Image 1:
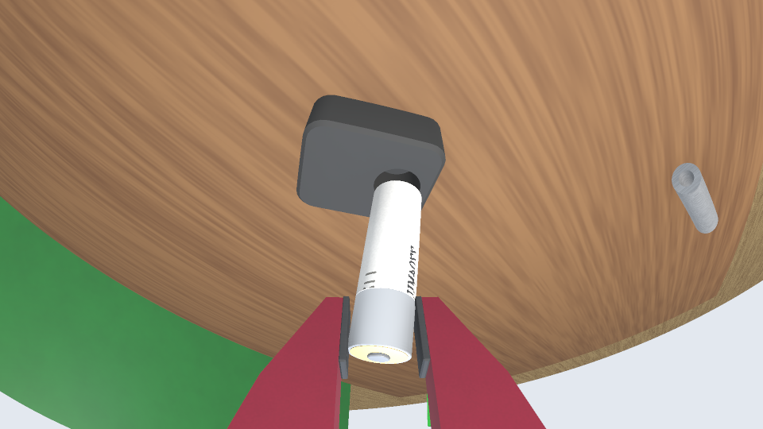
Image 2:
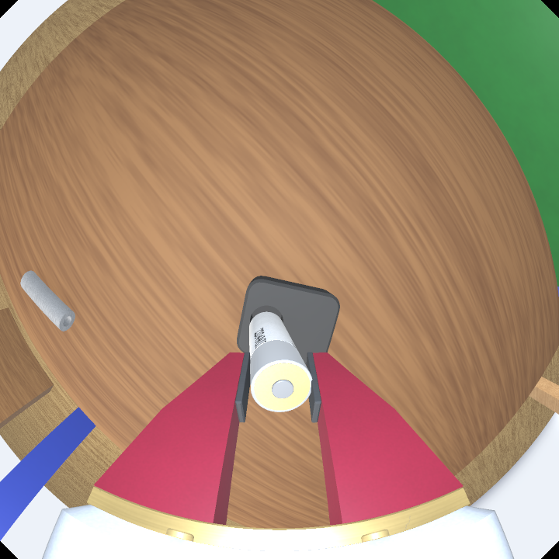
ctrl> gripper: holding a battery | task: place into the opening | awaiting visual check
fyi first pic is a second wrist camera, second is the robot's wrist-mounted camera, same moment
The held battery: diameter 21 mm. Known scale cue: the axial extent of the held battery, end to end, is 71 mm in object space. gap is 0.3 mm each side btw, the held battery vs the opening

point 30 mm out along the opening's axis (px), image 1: (397, 238)
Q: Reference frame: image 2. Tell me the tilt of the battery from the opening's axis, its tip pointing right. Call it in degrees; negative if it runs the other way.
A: -4.8
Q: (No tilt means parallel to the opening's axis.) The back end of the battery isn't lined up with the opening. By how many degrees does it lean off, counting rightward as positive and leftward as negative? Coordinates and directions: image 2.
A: +4.8°
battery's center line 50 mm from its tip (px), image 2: (275, 363)
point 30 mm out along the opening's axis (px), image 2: (266, 338)
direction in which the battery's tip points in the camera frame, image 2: [-0.13, -0.09, 0.99]
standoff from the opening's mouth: 9 mm
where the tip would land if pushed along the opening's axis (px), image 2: (266, 324)
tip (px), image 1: (397, 197)
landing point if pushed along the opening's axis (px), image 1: (397, 183)
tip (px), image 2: (266, 328)
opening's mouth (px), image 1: (397, 186)
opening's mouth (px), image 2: (266, 321)
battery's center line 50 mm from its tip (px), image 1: (385, 301)
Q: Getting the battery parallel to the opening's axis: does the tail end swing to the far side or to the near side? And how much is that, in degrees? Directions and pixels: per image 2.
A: far side, 1.5°
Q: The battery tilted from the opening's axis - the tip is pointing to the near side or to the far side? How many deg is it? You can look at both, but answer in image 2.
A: far side, 1.5°
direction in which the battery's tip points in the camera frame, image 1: [0.11, -0.74, 0.66]
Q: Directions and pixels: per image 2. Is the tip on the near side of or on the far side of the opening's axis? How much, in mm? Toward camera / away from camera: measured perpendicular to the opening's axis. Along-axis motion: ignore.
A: far side, 2 mm
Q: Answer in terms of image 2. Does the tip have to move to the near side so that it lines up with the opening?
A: yes
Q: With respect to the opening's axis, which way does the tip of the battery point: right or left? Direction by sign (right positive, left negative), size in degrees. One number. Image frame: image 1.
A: 4.9
